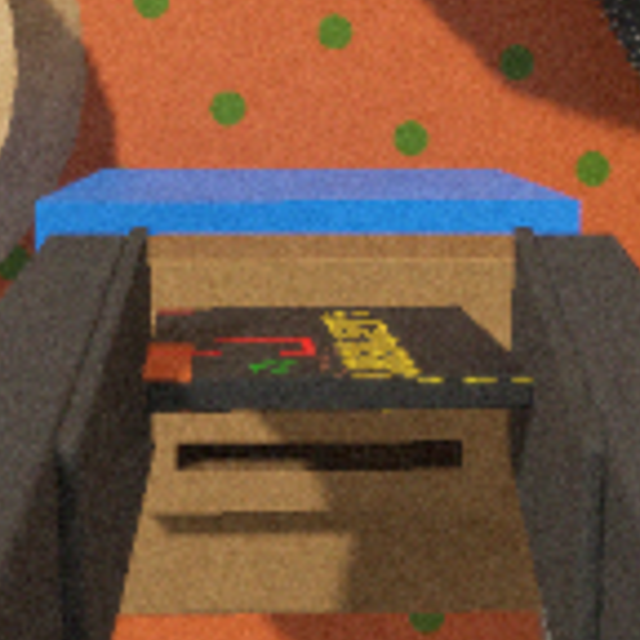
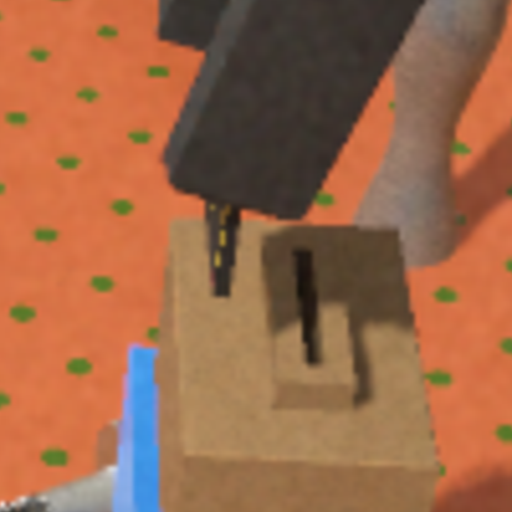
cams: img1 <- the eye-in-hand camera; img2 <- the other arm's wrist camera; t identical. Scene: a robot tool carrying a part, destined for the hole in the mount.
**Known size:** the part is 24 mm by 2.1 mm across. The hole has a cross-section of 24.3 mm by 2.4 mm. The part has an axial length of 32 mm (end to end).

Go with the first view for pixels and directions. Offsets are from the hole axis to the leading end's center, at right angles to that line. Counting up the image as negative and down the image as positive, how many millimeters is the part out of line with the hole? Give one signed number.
-12.9 mm

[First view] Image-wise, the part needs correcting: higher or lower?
Lower

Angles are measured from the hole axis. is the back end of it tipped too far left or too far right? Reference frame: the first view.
right

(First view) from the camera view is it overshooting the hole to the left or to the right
to the left

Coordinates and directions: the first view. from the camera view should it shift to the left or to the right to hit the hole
to the right
